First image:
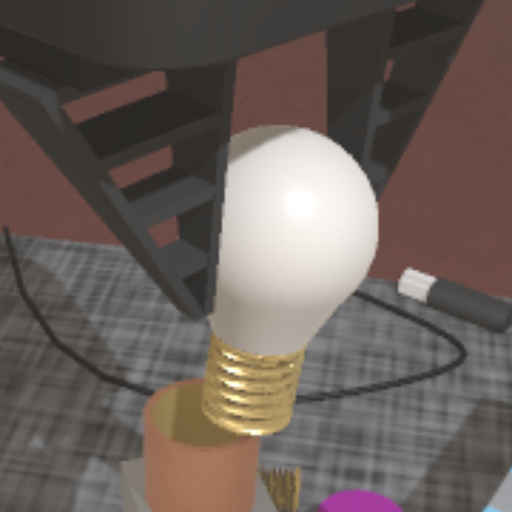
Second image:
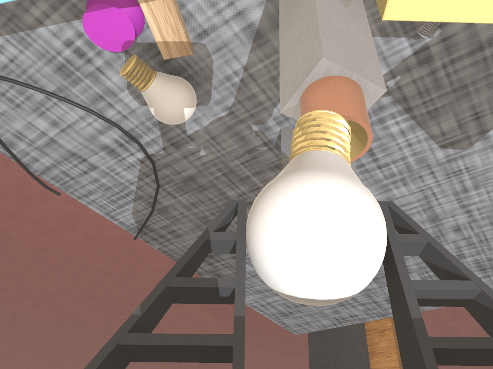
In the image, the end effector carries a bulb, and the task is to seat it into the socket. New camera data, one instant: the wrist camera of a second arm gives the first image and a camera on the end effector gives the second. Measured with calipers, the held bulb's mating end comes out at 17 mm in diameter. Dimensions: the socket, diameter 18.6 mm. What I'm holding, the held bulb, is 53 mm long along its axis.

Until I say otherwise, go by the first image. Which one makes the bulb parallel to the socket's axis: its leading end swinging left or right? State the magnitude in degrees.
right, 5°

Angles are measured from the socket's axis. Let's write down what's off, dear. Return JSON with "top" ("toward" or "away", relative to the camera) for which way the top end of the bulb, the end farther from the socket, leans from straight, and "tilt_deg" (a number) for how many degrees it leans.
{"top": "away", "tilt_deg": 4}

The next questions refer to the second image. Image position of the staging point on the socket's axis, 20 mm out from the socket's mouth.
(343, 192)

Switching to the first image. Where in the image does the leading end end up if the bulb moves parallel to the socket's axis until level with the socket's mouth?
(245, 415)

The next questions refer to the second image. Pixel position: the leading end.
(321, 130)

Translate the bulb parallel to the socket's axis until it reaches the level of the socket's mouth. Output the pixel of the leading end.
(321, 128)

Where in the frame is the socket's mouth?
(336, 142)

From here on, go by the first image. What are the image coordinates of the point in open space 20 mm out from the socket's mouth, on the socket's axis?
(206, 321)

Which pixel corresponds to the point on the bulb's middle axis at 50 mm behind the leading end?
(290, 152)

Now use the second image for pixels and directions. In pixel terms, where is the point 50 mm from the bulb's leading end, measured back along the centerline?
(310, 283)

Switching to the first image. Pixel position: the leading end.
(246, 411)

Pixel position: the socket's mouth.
(203, 413)

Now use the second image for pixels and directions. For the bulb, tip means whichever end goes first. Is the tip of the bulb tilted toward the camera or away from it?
away
